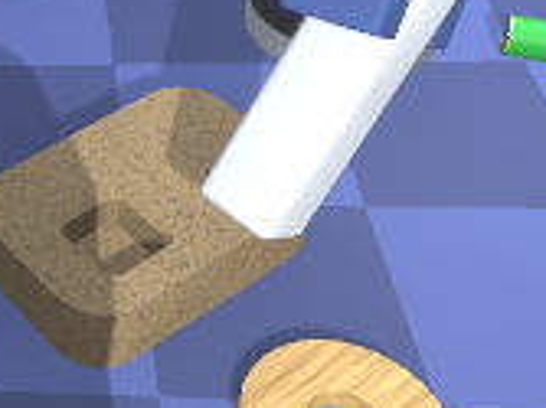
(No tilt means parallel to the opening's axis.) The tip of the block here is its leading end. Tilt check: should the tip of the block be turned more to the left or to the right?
right
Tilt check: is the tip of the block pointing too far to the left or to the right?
left
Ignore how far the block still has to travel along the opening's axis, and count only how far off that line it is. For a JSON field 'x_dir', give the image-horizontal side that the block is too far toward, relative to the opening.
right
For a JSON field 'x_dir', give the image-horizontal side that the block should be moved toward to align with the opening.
left
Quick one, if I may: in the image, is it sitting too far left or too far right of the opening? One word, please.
right
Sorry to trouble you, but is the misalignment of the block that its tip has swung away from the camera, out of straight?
No
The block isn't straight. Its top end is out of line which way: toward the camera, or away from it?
away
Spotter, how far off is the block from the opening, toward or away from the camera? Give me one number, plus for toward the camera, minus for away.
+4.3 mm
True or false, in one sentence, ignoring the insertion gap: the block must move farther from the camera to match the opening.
True, it must move farther from the camera.
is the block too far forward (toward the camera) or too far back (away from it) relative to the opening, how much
too far forward, 4.3 mm
